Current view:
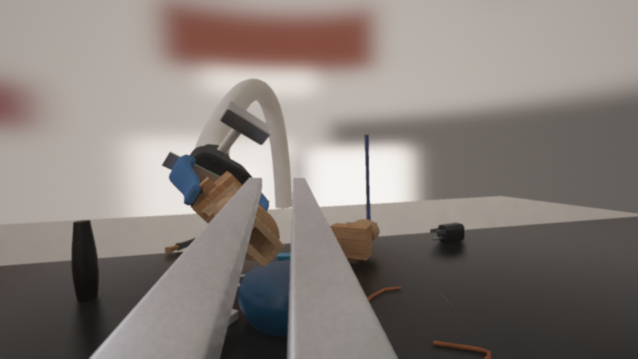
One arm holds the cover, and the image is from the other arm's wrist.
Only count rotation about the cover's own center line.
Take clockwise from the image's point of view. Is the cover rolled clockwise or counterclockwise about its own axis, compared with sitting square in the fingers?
Clockwise

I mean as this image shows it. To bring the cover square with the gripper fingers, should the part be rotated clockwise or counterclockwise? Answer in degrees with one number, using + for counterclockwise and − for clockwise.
20

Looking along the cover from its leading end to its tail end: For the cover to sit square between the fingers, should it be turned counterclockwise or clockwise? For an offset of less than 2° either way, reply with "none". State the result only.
Counterclockwise

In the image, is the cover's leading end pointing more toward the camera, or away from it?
Toward
